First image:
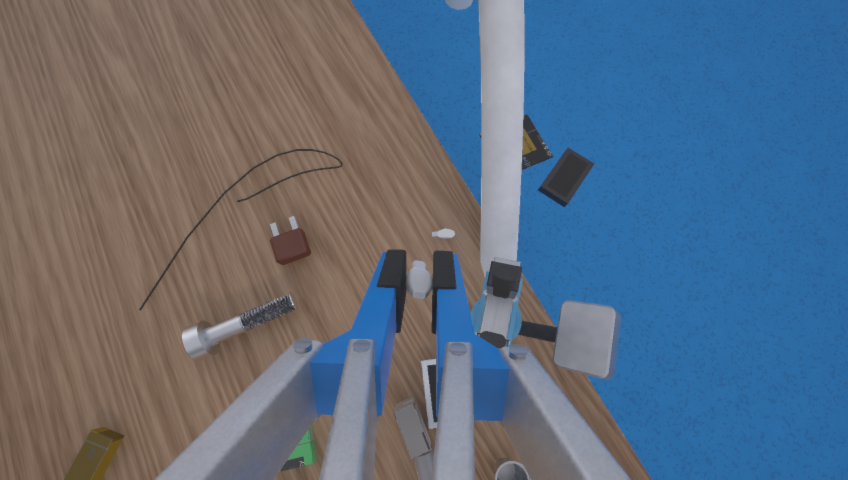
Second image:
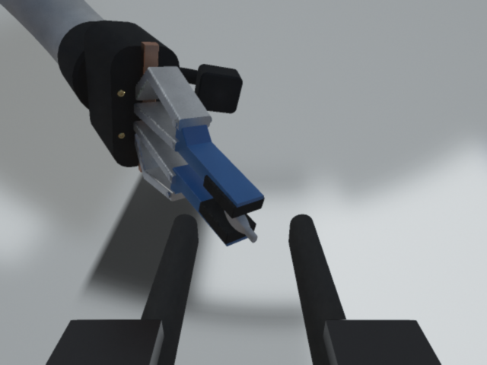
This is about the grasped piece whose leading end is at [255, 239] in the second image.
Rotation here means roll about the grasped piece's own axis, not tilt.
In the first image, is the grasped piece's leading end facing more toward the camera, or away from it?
Away
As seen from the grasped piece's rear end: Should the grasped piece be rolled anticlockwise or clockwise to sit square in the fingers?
Anticlockwise
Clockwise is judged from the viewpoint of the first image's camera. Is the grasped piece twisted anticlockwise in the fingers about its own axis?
No
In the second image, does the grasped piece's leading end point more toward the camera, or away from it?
Toward
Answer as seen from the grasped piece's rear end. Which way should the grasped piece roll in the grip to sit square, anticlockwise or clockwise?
Anticlockwise
